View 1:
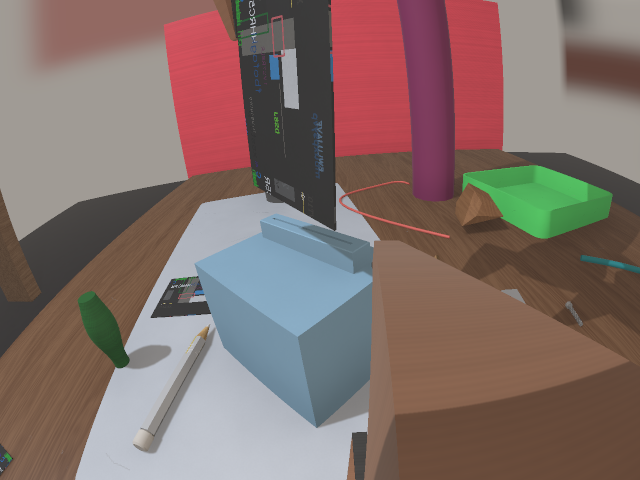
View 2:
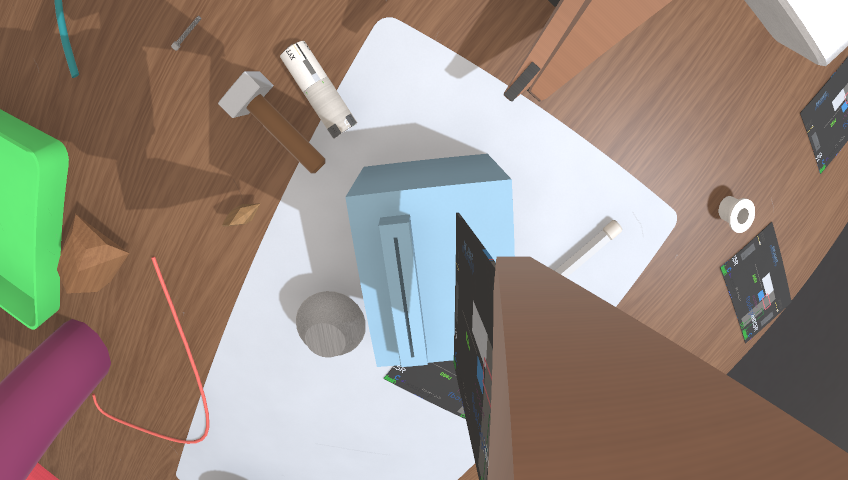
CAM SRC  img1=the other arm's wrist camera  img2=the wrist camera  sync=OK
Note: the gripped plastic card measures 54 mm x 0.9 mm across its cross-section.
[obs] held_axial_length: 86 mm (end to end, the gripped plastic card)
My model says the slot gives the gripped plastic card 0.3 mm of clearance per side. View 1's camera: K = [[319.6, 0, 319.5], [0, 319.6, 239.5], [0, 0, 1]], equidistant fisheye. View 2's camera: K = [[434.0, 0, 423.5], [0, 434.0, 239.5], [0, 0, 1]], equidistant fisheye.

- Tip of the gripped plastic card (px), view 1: (288, 204)
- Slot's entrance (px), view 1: (307, 229)
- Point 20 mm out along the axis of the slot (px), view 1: (302, 189)
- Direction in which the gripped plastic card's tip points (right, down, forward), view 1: [0.04, 0.84, 0.54]
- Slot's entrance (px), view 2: (404, 301)
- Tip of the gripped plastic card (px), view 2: (456, 292)
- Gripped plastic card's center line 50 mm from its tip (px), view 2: (481, 366)
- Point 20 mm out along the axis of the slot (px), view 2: (403, 329)
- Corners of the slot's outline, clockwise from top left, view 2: (393, 239), (397, 239), (414, 355), (410, 355)
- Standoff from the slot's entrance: 21.7 mm
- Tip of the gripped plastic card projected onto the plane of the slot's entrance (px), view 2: (451, 265)
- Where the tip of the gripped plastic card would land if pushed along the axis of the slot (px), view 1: (295, 253)
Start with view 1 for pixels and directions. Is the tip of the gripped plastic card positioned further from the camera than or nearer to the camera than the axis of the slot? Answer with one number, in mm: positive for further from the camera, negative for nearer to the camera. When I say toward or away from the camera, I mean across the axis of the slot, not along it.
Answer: -22.9
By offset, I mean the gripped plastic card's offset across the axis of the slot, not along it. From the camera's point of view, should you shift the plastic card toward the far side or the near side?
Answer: The far side
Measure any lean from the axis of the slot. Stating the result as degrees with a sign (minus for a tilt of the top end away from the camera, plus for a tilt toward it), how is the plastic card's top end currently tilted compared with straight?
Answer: +7°
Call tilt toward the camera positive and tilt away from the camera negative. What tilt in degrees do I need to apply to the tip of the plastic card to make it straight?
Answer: +7°
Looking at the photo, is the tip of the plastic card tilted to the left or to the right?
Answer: To the left.
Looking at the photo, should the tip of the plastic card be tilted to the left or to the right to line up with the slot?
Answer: To the right.
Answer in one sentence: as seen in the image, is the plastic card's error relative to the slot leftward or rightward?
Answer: Its error is leftward.
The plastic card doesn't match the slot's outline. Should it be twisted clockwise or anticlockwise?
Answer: anticlockwise
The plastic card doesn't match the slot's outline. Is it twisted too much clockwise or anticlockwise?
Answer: clockwise
